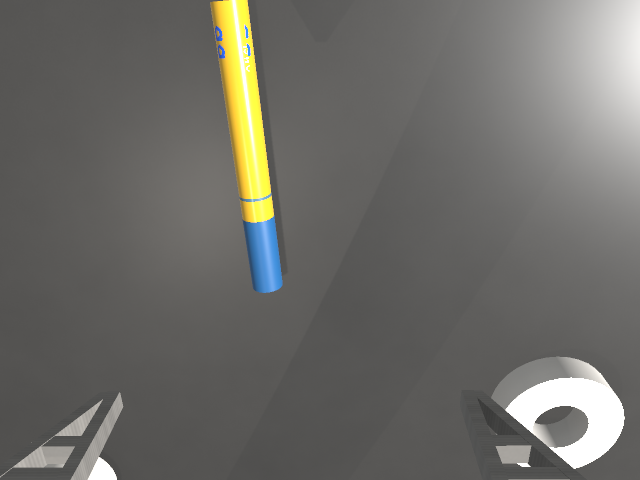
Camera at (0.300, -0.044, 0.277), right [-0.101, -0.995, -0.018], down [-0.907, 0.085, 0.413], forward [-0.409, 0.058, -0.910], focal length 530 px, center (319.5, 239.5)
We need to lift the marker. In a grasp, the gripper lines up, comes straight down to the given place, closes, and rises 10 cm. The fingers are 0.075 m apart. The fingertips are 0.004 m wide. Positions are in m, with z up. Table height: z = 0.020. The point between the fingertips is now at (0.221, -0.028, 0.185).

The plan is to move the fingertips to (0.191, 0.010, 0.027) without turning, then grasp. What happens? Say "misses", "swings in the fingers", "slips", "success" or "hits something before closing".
success

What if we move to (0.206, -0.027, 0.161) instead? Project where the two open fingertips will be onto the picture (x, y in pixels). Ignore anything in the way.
(162, 381) and (435, 380)

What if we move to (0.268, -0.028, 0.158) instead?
(111, 158) and (435, 153)

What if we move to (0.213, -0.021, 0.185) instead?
(100, 429) and (428, 428)

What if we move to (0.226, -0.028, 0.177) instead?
(127, 357) and (453, 355)
